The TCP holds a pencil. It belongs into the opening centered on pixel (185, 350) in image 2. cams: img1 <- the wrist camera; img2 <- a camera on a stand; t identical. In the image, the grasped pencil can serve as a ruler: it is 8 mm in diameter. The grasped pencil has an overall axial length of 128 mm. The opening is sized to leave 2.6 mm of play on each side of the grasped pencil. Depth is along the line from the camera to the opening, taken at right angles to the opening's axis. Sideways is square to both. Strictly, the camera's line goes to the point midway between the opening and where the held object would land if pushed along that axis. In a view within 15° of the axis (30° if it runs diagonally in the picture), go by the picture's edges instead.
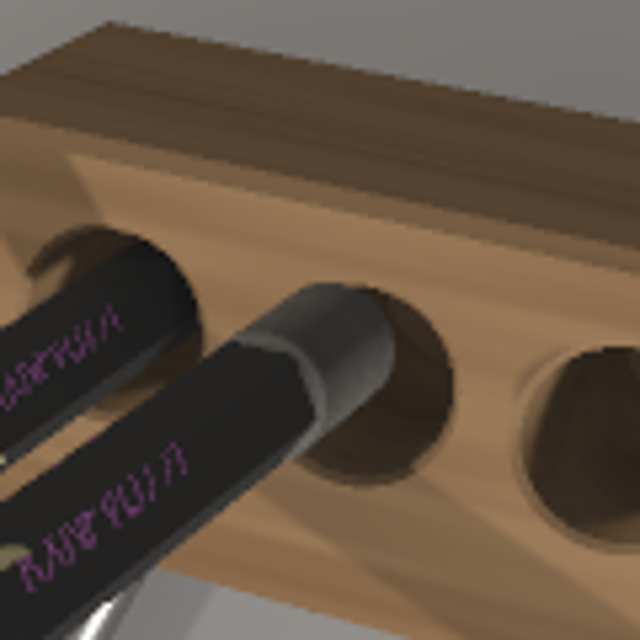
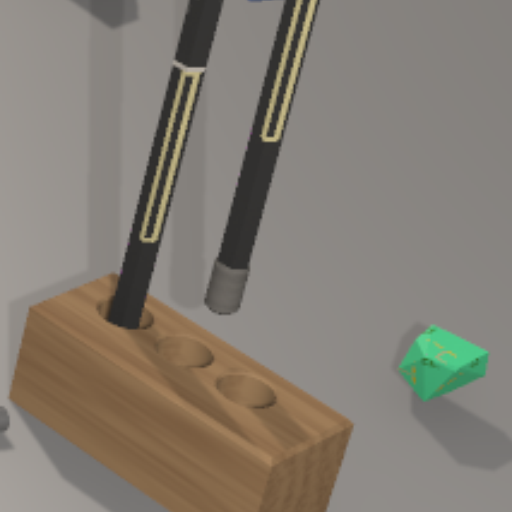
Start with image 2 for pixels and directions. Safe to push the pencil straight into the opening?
No. Move the pencil 5.1 mm left and 4.9 mm toward the camera. Then slide it straight in.

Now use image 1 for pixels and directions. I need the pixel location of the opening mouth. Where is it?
(354, 384)

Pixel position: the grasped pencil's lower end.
(337, 340)

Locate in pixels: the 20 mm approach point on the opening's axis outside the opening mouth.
(235, 486)

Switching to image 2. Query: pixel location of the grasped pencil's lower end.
(220, 308)

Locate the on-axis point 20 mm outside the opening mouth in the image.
(205, 277)

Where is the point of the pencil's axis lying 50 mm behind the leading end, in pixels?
(271, 116)

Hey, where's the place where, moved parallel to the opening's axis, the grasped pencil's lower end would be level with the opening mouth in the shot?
(210, 345)

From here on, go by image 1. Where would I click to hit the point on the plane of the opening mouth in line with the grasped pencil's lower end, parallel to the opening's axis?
(397, 292)

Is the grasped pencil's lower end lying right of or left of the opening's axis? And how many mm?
Right, 2.1 mm

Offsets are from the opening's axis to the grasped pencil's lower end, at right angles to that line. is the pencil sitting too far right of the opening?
yes

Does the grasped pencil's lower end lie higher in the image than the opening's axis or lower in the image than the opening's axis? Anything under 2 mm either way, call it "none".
Higher

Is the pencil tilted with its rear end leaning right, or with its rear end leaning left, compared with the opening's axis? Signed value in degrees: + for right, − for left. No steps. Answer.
-1
